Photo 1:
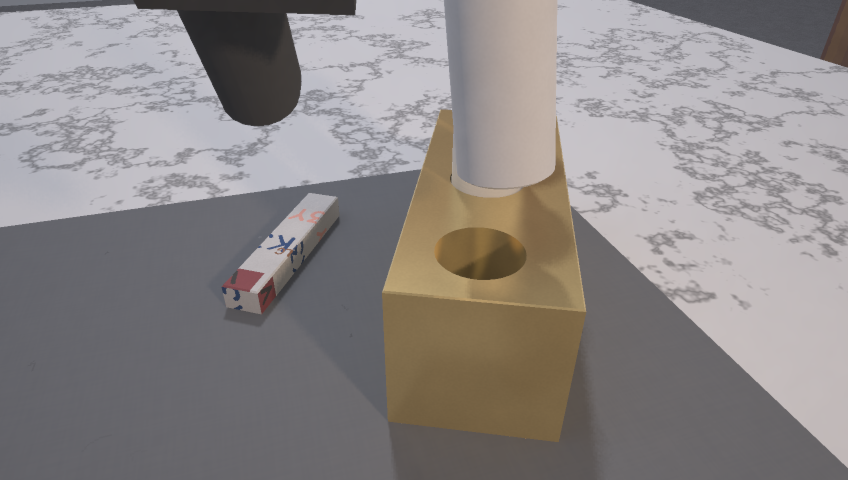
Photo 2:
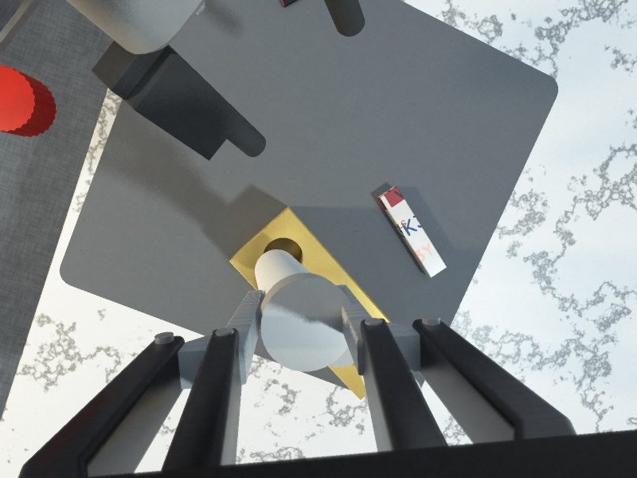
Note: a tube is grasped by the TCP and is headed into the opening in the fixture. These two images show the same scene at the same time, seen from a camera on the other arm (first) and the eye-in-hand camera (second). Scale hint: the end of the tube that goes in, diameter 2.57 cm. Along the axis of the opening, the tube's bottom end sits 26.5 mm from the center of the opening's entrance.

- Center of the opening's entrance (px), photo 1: (480, 251)
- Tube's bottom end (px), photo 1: (505, 171)
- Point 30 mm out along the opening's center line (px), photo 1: (486, 158)
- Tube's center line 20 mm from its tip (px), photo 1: (503, 96)
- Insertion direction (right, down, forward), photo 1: [0.00, 0.84, 0.55]
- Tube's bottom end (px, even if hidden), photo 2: (276, 270)
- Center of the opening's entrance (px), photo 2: (283, 257)
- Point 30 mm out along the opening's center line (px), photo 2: (282, 265)
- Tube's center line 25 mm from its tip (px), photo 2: (280, 278)
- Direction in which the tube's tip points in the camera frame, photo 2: [-0.20, -0.08, 0.98]
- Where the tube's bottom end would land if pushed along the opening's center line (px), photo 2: (277, 262)
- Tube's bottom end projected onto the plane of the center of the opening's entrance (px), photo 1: (497, 253)

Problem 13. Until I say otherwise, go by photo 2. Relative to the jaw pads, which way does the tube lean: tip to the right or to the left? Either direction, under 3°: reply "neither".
Left

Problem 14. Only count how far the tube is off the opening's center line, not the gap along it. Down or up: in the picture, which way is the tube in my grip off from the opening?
down

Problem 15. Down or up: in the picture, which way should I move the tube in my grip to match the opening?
up

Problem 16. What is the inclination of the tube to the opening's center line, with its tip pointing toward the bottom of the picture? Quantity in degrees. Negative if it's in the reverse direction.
+2

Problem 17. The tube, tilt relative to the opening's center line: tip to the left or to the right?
Left

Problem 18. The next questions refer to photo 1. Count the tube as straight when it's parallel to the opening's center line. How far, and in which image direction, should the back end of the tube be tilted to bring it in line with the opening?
6° to the right

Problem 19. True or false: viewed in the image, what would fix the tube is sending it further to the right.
False
